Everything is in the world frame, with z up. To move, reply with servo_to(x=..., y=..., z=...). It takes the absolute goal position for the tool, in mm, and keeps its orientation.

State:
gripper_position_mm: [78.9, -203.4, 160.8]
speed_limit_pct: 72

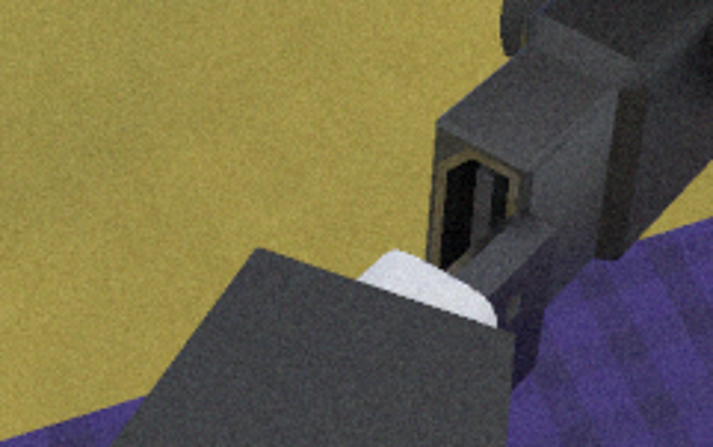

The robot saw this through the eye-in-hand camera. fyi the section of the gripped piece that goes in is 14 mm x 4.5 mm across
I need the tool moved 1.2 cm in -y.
servo_to(x=78.9, y=-215.4, z=160.8)
